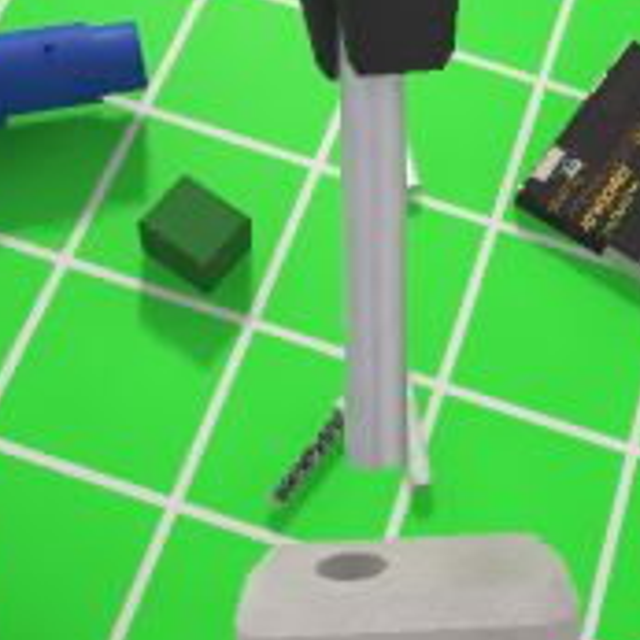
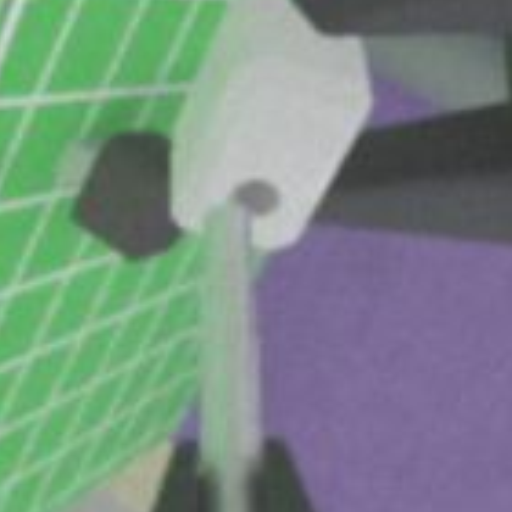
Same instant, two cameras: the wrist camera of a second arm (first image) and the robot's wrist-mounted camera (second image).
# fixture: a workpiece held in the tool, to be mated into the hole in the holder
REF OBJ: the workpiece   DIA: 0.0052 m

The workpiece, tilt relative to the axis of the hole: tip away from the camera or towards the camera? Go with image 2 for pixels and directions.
away
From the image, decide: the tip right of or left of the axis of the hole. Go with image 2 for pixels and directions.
left
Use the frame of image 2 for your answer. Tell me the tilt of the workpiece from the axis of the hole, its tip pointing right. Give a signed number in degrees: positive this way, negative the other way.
0
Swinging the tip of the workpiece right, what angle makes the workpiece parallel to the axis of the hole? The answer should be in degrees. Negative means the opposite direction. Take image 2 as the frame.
0
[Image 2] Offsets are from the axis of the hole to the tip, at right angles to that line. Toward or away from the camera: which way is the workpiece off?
Toward the camera
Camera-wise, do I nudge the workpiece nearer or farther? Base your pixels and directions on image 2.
farther
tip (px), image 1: [376, 460]
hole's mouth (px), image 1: [351, 566]
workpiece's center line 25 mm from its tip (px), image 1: [373, 154]
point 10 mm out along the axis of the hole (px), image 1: [344, 446]
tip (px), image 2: [227, 221]
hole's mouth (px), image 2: [255, 198]
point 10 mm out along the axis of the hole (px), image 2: [258, 263]
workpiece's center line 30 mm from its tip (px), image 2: [231, 457]
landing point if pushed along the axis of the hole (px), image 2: [226, 174]
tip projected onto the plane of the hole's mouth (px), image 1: [381, 545]
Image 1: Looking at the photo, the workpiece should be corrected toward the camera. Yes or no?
Yes
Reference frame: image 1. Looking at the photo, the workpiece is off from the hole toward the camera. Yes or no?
No
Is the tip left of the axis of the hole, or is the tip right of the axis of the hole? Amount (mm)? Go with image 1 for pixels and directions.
right, 2.5 mm
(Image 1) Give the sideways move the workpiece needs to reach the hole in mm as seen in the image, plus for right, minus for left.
-2.5 mm
